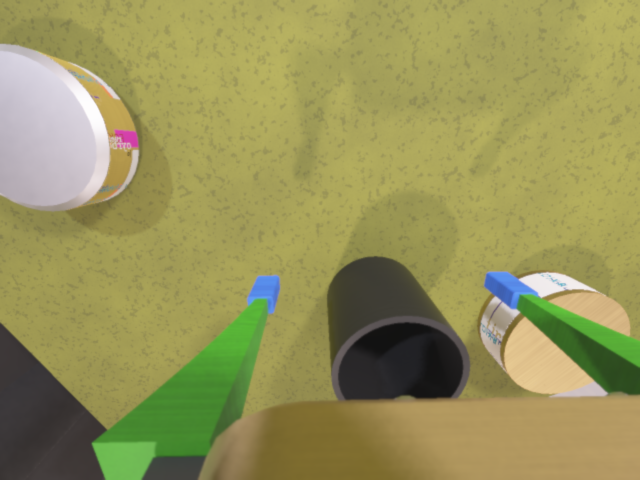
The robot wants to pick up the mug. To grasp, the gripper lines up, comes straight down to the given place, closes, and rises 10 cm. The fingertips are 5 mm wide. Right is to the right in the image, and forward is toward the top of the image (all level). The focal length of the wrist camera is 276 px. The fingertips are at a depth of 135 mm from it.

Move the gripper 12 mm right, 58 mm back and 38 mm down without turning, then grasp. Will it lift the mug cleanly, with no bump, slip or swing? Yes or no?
Yes

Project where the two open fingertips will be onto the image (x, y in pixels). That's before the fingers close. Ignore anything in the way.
(308, 333) and (454, 331)

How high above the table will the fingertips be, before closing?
34 mm
